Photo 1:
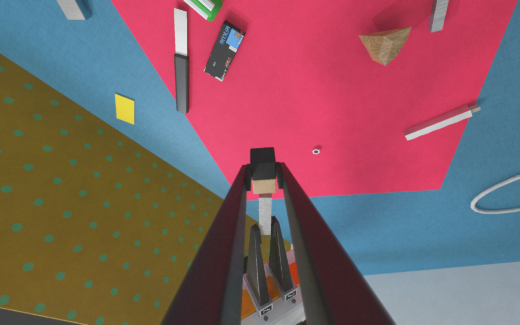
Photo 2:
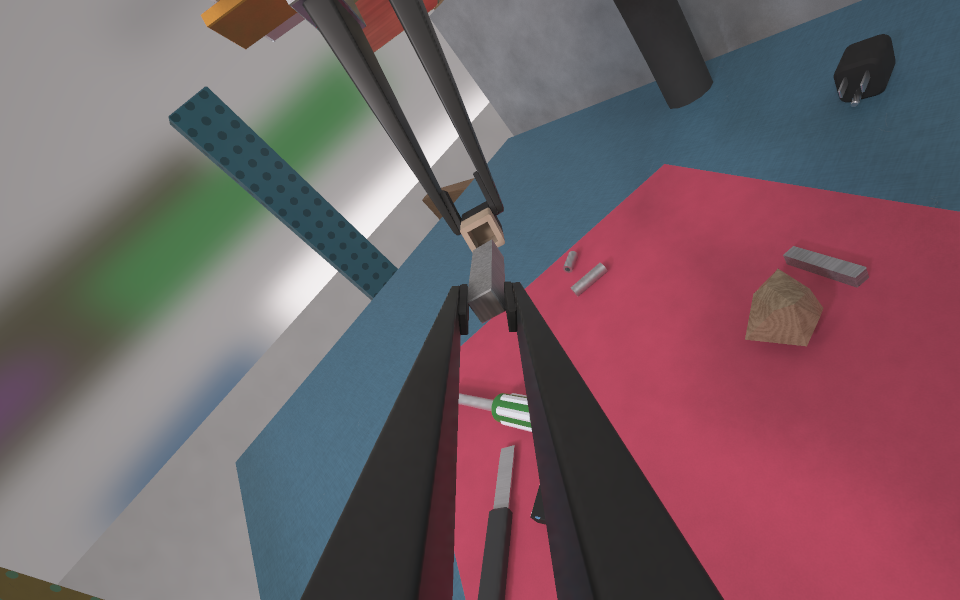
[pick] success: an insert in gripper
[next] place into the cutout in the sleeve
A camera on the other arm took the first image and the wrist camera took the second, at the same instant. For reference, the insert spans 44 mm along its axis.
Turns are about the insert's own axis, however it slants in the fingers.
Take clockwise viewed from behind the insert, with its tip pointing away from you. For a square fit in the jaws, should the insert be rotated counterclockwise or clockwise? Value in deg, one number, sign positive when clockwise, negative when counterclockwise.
29.0
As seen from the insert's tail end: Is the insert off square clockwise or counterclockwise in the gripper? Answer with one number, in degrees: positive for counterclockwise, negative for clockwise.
29.0
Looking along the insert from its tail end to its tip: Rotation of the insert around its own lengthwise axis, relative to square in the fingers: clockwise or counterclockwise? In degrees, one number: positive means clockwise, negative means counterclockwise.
-29.0
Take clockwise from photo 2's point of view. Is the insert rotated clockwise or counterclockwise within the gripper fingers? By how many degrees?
Counterclockwise, 29.0 degrees
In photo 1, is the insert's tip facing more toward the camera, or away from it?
Toward
